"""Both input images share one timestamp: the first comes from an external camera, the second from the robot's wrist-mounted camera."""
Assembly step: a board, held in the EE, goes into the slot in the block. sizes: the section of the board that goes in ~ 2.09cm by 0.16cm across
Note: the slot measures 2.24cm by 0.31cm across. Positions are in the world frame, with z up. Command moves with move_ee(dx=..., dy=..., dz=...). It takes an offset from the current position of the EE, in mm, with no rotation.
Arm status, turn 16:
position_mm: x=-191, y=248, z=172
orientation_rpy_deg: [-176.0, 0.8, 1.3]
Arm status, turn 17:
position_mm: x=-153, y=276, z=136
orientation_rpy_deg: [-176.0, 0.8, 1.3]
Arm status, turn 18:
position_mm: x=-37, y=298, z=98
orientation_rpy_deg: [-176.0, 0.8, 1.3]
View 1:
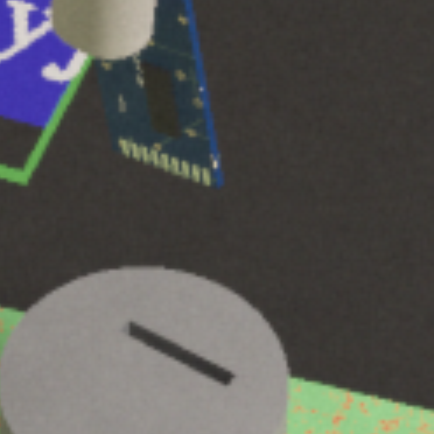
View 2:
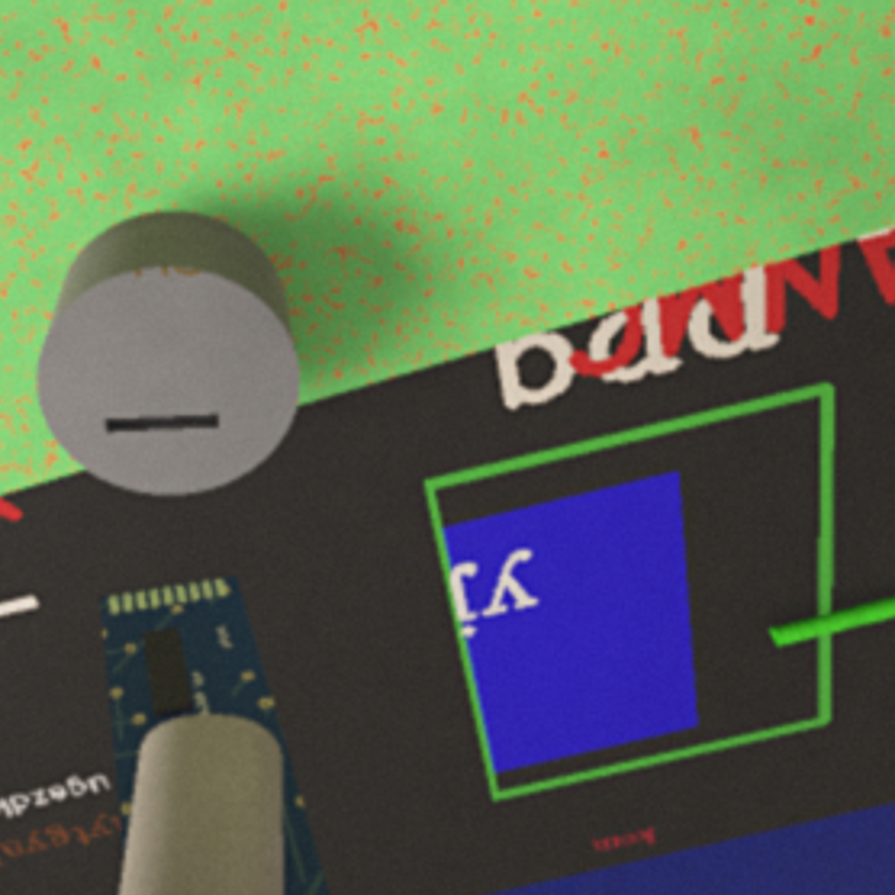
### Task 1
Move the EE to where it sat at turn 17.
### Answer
move_ee(dx=-116, dy=-22, dz=38)
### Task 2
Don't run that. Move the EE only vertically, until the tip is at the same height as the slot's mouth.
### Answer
move_ee(dx=0, dy=0, dz=-46)
